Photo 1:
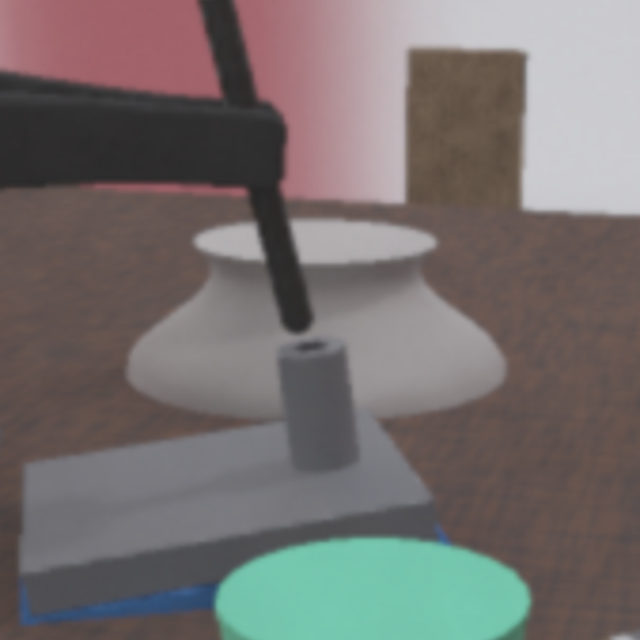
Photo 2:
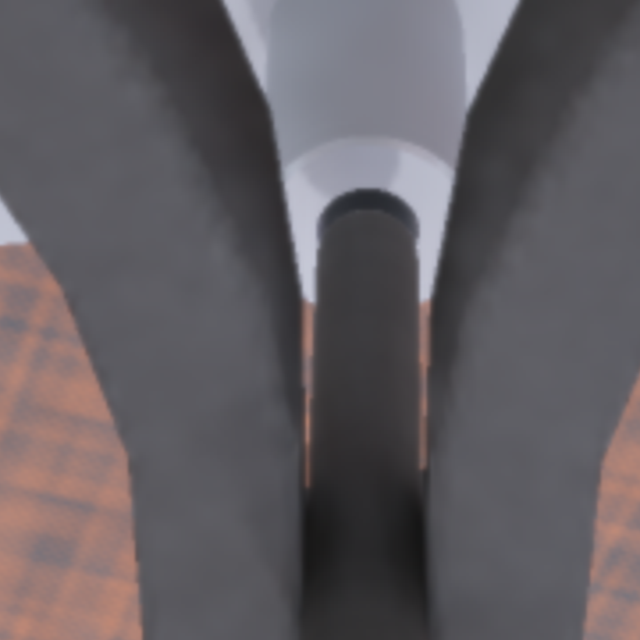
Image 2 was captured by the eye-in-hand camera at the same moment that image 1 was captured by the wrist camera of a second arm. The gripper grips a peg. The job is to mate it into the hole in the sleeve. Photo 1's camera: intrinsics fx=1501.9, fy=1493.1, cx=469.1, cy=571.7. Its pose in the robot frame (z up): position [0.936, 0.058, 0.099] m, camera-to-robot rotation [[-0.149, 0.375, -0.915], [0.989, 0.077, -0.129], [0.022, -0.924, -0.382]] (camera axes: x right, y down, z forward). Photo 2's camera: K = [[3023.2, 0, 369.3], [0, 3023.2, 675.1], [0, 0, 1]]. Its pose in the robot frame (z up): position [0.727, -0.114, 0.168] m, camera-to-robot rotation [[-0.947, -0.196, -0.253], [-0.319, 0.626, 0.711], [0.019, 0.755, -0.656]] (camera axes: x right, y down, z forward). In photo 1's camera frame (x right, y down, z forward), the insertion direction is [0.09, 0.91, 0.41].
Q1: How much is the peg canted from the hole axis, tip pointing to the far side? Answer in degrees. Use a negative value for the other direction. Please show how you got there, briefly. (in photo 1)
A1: If it were straight, the peg would be seen about 76° from end-on
It's seen about 75° from end-on
Its rear end leans 76 - 75 = 1° to the near side, so its tip points to the far side
Final answer: 1
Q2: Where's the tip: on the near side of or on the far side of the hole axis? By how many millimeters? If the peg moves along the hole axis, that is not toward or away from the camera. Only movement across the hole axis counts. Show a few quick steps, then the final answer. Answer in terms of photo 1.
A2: Photo 1: tip at (300, 333), hole at (310, 346)
Photo 2: tip at (367, 237), hole at (367, 231)
Let g be the gap along the axis, d the offset away from photo 1's camera, and s the offset to the right in photo 1
s ≈ -1.3 mm
In photo 1 it looks 2.4 mm out along the axis: 0.97 g + 0.26 d = 2.4
In photo 2 it looks 0.0 mm across the axis (right is positive): 1.0 d - 0.05 s = 0.0
Solving: g = 2.5 mm, d = -0.1 mm
Final answer: 0.1 mm to the near side
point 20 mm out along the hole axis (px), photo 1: (294, 231)
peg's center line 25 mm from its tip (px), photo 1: (264, 190)
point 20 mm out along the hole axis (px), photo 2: (371, 447)
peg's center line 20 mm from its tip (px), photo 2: (365, 422)
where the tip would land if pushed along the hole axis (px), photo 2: (367, 212)
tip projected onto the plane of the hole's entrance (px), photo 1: (302, 347)
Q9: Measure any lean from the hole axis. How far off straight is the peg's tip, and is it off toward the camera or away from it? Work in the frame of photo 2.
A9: 6°, away from the camera
